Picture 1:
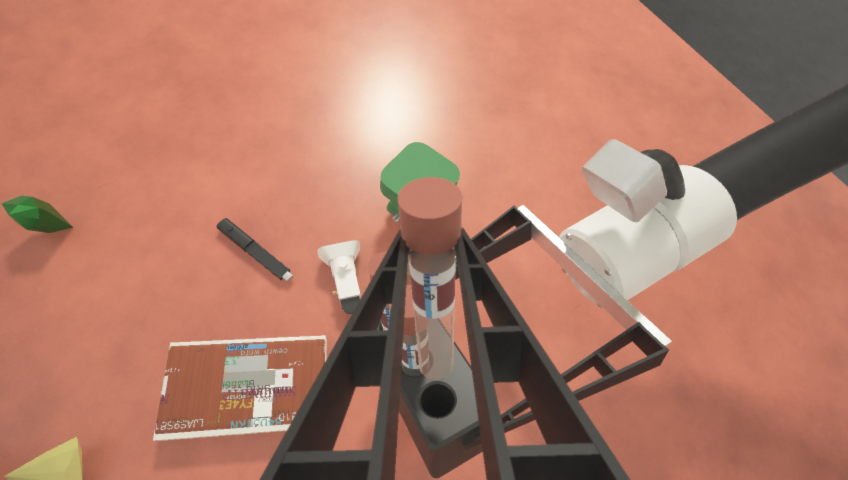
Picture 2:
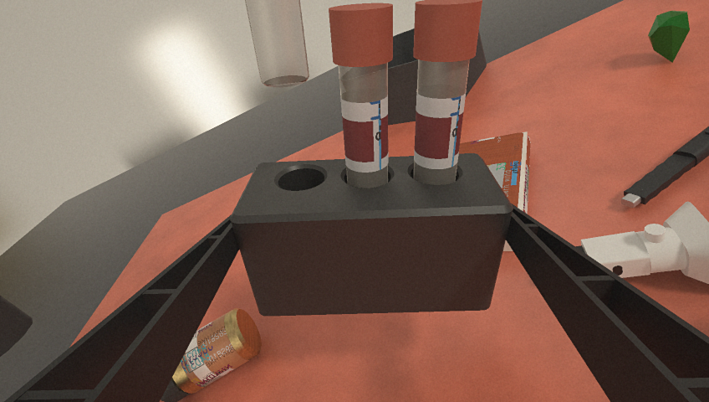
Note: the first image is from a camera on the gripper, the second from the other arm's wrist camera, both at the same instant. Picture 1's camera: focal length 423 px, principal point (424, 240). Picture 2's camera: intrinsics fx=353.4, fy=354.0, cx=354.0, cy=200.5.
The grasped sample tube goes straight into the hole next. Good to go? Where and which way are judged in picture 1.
Yes. It's lined up and straight, so slide it straight in.
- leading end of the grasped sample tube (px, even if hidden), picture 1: (436, 365)
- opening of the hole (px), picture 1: (437, 399)
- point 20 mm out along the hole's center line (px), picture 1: (436, 381)
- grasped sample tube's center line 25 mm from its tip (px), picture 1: (435, 336)
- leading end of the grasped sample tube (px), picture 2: (285, 81)
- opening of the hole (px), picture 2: (301, 176)
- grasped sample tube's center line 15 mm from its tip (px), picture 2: (277, 31)
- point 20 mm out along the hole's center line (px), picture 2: (293, 128)
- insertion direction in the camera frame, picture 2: [0.06, 0.83, 0.55]
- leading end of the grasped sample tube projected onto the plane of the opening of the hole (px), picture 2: (301, 176)
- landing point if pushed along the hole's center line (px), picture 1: (437, 399)

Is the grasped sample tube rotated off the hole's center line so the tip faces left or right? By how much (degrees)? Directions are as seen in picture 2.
0°

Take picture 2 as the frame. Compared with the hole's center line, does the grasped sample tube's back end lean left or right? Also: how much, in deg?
0°
